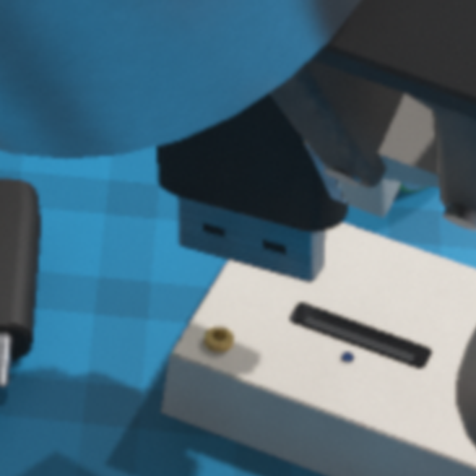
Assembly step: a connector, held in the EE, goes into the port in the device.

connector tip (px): (250, 255)
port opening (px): (360, 335)
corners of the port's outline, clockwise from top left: (298, 299), (434, 348), (423, 371), (285, 321)
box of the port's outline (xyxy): [285, 299, 434, 371]
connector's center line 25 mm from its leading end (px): (252, 114)
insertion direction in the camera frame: [-0.02, 0.59, 0.81]
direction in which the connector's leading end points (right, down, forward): [0.11, 0.63, 0.77]
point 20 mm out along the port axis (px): (385, 236)
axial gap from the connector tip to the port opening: 14 mm
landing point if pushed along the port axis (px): (238, 323)
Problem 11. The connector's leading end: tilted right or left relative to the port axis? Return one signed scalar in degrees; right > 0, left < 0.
8
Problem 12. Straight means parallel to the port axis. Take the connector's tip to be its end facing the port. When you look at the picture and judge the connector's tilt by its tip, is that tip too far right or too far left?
The tip is too far right.
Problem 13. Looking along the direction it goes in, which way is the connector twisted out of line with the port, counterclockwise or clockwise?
It's twisted 3° clockwise out of line.
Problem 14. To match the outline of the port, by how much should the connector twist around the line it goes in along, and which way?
Anticlockwise, 3°.
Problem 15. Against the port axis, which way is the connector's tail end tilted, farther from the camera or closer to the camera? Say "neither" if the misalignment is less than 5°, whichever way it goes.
neither
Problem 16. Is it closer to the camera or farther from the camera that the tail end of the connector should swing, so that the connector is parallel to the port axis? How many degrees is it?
closer, 1°
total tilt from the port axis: 8°
